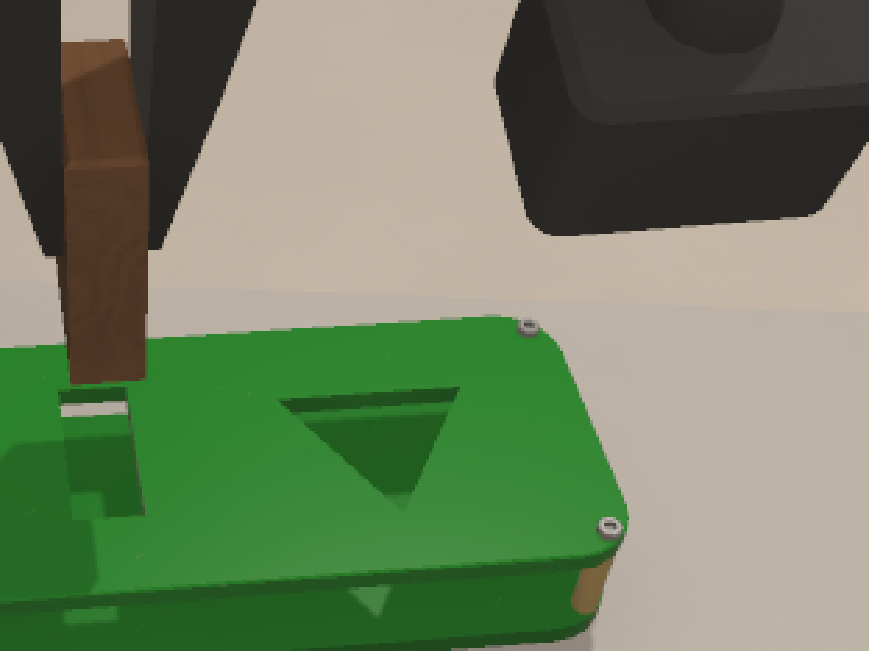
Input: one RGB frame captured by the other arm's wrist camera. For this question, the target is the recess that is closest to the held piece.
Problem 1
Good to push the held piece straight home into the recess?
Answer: Yes. It's lined up and straight, so guide it straight in.
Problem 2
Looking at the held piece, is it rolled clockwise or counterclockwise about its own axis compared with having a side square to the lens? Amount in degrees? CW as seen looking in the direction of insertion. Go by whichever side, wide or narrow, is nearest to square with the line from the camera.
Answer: Counterclockwise, 5 degrees
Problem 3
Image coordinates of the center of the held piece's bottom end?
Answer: (99, 320)
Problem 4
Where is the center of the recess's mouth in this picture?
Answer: (100, 451)
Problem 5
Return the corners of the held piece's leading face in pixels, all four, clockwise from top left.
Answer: (61, 264), (120, 260), (139, 380), (75, 384)
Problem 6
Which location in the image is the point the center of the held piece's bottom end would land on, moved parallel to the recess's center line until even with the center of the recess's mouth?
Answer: (99, 450)
